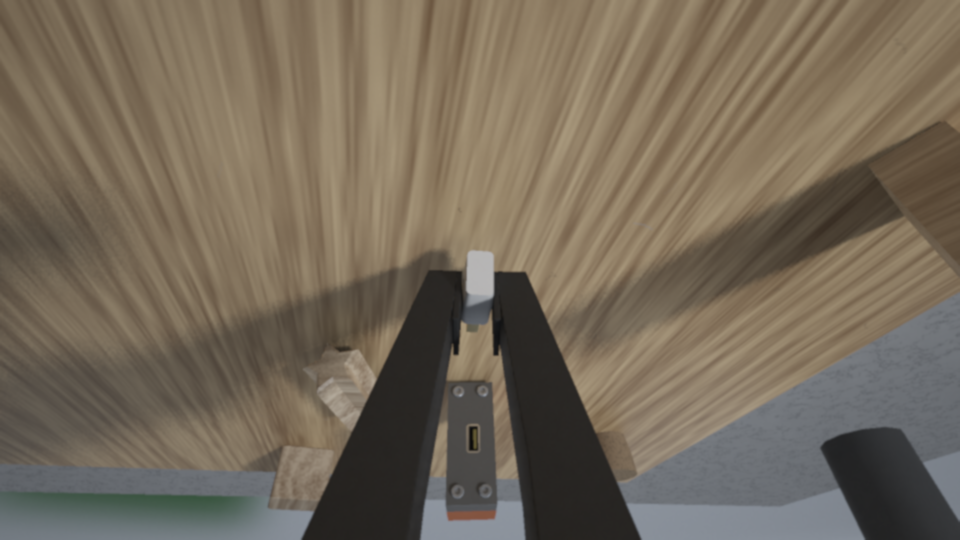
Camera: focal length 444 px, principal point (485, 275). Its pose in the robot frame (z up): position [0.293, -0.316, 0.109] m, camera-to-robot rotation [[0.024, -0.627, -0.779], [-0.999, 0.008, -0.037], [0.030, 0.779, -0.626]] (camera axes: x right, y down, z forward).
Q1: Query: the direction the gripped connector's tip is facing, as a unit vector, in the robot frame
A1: [-0.99, 0.08, -0.09]
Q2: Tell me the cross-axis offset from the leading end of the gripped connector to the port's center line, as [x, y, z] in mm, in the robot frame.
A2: [0.0, -0.4, 14.9]
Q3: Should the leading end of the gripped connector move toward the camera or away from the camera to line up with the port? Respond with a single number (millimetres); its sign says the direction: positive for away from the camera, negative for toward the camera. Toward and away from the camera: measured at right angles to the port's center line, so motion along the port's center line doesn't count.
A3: -14.9
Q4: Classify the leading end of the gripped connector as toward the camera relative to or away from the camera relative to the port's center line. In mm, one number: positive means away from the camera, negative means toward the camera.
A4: 14.9
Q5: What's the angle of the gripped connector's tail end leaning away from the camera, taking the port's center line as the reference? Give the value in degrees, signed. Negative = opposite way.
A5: -5
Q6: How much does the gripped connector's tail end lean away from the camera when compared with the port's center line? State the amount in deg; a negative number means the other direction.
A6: -5
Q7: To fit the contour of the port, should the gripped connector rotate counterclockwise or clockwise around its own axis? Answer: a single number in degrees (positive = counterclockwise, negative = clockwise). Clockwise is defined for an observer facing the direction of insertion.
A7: 2
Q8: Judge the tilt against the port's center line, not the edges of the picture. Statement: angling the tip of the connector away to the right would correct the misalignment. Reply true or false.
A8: true
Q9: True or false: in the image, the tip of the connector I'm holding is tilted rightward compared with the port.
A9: False
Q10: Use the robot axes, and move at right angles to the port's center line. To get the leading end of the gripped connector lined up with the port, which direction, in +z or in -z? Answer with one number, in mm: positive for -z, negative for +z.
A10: -14.9
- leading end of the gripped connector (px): (472, 318)
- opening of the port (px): (473, 438)
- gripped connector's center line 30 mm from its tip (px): (480, 272)
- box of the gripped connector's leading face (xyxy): [465, 303, 478, 333]
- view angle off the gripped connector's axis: 29°
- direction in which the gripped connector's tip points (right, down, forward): [-0.11, 0.56, 0.82]
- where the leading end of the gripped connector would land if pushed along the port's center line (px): (472, 409)
